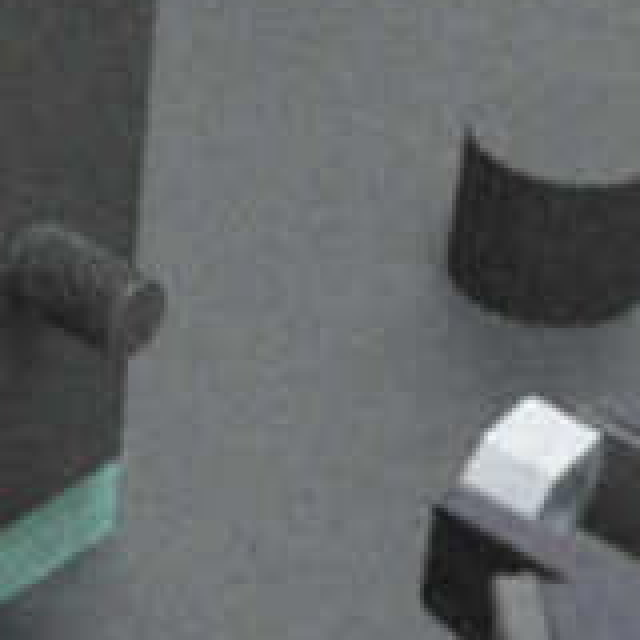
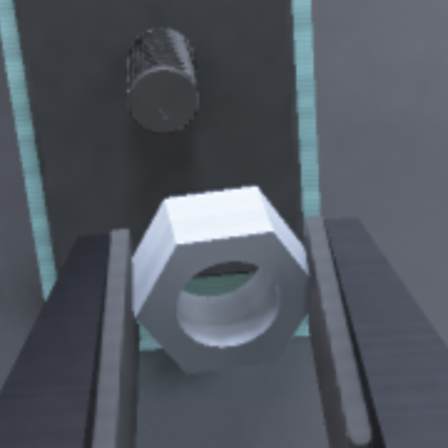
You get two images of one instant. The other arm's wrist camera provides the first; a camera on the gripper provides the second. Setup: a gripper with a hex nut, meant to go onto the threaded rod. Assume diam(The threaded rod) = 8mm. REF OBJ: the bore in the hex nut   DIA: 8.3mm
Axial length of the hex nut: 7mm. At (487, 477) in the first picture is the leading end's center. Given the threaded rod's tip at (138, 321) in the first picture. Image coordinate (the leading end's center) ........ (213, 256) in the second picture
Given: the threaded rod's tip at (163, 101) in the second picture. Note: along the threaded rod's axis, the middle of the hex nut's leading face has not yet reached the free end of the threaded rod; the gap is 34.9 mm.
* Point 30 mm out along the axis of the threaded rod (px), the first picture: (412, 473)
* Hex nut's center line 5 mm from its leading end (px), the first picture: (539, 506)
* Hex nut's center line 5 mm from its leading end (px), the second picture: (224, 291)
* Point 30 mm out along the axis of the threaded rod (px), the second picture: (170, 237)
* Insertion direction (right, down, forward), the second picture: [0.01, -0.49, 0.87]
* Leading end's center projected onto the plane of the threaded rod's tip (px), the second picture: (196, 94)
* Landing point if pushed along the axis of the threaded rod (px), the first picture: (165, 300)
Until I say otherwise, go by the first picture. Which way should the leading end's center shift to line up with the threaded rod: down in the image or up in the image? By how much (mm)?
Down, 3 mm
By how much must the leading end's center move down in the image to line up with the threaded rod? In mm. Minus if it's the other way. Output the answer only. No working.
3
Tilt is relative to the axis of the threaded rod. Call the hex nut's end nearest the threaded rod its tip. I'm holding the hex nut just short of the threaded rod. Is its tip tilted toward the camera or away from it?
Toward the camera.
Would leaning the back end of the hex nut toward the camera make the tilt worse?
No
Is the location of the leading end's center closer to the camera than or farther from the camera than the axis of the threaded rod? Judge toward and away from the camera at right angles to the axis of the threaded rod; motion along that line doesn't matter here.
Farther
